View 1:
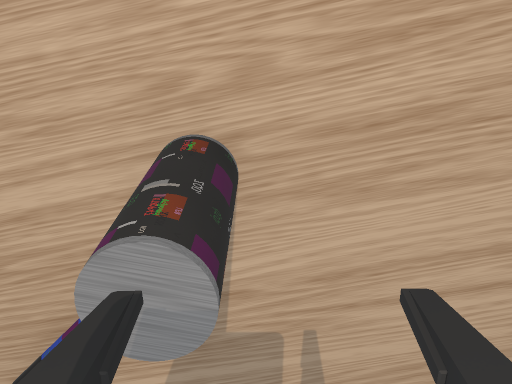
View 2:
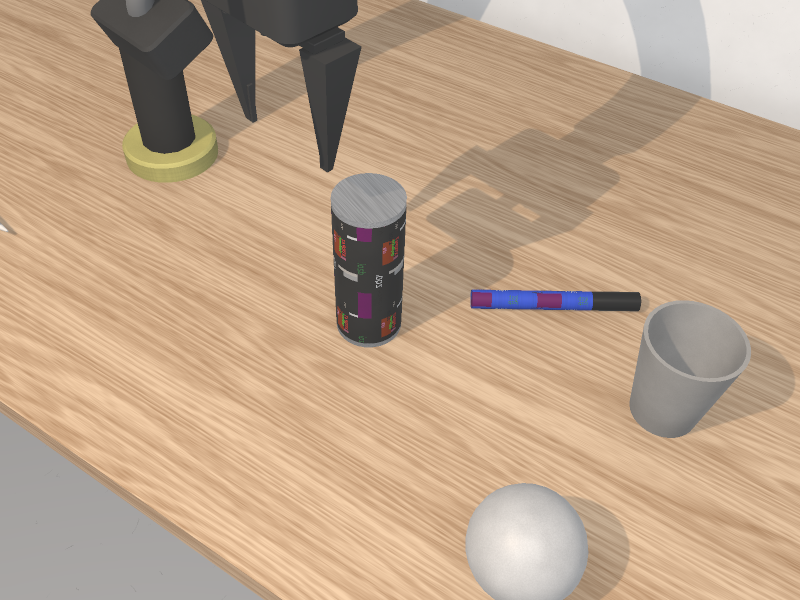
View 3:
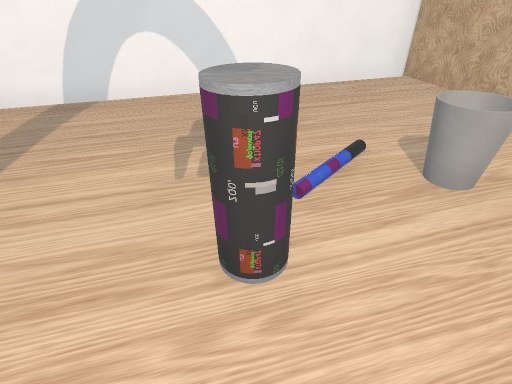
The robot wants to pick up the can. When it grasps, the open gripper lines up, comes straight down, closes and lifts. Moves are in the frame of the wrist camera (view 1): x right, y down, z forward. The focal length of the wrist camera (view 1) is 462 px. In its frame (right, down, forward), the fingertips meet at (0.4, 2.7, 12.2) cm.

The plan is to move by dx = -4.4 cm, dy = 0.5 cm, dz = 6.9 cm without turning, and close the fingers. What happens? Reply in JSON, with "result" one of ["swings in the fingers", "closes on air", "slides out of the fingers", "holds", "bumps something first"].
{"result": "holds"}

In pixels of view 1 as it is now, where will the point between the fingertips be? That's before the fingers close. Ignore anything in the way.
(158, 269)

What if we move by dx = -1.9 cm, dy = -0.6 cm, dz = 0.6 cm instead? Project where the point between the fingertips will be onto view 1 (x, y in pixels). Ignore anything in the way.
(199, 268)

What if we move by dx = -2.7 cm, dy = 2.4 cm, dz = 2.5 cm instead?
(182, 352)

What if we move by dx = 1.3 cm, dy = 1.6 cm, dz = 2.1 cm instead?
(311, 332)
